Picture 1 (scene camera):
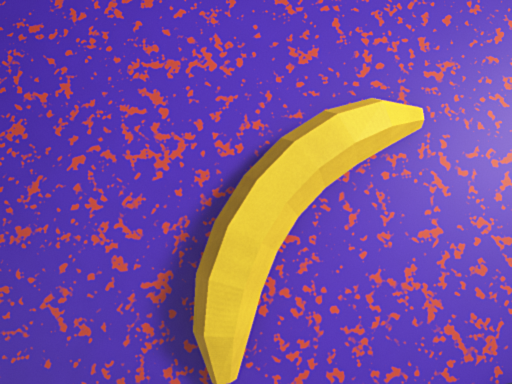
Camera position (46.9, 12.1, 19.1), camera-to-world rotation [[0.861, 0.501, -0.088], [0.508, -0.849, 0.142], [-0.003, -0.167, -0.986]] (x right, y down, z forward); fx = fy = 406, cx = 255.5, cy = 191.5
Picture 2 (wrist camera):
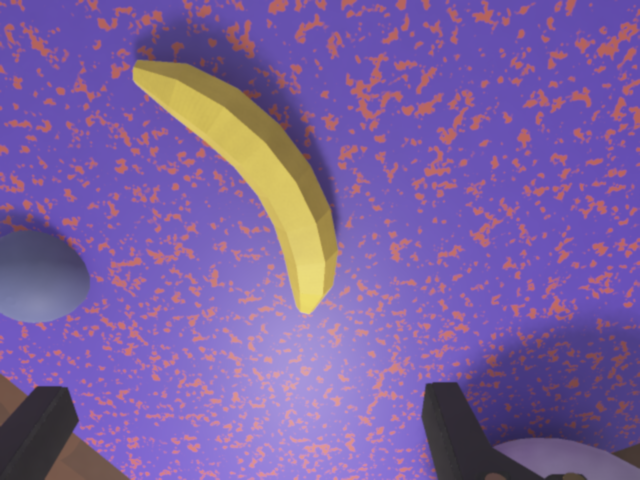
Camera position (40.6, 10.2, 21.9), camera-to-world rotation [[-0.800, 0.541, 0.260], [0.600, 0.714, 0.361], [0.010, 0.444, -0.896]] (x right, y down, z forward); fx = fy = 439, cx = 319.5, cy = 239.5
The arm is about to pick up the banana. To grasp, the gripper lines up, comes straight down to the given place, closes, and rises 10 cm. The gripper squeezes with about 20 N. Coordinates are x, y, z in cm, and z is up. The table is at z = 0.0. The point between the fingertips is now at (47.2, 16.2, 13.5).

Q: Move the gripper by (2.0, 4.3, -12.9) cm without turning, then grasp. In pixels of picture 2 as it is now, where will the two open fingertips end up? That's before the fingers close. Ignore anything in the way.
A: (223, 287) and (381, 285)

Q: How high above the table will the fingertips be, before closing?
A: 0.7 cm

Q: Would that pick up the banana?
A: Yes.

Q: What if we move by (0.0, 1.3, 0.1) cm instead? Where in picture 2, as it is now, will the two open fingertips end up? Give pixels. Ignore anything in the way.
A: (111, 433) and (448, 430)

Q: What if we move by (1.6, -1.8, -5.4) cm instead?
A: (79, 278) and (327, 276)

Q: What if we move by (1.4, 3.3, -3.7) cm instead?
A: (170, 394) and (414, 392)

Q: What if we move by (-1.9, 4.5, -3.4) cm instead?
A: (259, 378) and (514, 375)

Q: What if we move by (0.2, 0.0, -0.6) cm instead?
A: (80, 389) and (411, 385)

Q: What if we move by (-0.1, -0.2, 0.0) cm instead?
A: (71, 396) and (422, 393)
